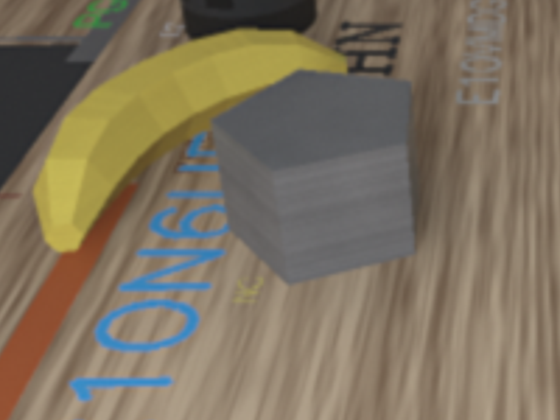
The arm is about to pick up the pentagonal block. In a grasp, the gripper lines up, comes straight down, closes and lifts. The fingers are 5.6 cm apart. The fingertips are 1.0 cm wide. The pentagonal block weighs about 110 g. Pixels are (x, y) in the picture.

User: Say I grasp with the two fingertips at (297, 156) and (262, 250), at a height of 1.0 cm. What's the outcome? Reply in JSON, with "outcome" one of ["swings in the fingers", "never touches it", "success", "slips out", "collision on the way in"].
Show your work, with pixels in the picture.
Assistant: Way in: a finger hits the pentagonal block at (269, 164).
Answer: {"outcome": "collision on the way in"}
